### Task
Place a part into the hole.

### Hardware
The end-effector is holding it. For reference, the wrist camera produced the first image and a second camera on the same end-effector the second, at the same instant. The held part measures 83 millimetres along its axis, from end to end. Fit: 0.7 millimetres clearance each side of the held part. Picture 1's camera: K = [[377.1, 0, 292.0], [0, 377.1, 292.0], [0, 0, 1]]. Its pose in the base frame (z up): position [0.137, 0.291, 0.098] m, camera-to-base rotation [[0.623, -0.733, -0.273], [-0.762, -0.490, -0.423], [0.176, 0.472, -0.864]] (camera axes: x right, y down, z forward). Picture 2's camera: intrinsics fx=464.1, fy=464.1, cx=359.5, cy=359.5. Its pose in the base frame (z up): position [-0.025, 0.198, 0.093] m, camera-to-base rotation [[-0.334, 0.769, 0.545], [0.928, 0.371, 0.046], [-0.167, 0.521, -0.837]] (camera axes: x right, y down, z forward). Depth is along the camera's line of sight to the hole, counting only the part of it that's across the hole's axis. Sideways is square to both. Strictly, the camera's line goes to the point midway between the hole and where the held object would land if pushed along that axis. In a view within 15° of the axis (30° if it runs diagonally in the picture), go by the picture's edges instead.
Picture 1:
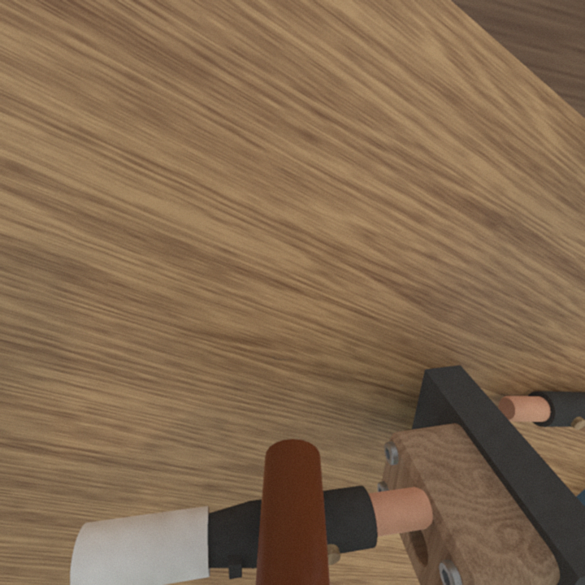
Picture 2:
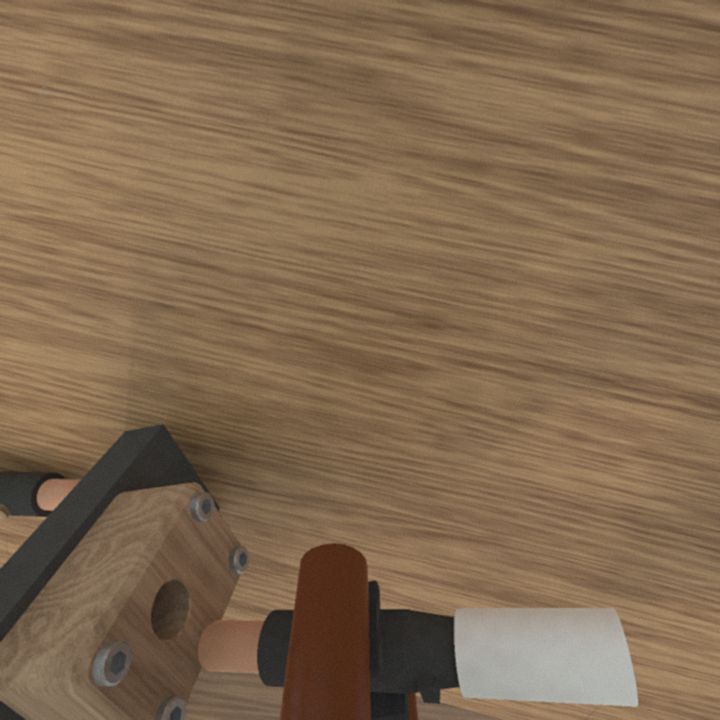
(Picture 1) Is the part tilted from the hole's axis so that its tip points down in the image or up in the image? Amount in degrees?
1.2 deg down
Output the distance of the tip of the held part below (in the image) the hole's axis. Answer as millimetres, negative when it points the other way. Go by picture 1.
-7
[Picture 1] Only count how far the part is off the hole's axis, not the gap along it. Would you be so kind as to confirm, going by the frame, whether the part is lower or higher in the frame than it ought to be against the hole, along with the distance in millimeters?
Higher, 7 mm
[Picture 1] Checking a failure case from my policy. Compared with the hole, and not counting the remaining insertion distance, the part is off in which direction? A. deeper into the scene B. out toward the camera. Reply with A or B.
B
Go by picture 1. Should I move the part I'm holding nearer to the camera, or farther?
I should move it farther.
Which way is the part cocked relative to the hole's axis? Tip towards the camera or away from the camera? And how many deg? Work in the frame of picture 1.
2.5 deg away
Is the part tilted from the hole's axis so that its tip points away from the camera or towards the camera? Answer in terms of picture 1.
Away
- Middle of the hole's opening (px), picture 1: (417, 541)
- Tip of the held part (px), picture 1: (424, 506)
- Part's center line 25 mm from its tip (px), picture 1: (332, 520)
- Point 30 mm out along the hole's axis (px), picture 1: (312, 562)
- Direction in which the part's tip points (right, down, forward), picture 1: [0.98, -0.04, 0.18]
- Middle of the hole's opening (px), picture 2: (172, 608)
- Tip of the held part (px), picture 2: (209, 645)
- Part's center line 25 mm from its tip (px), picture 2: (313, 647)
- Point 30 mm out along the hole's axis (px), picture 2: (303, 603)
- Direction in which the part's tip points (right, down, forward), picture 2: [-0.95, 0.16, 0.29]
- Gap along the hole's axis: 0 mm
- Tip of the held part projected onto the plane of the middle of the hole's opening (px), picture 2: (208, 645)
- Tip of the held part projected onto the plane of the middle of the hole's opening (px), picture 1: (425, 506)
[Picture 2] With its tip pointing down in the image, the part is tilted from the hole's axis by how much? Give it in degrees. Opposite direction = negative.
-1.4
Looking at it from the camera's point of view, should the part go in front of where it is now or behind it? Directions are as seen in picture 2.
front
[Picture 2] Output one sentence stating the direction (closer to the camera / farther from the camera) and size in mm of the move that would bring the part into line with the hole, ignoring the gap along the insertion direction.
Move it 13 mm closer to the camera.
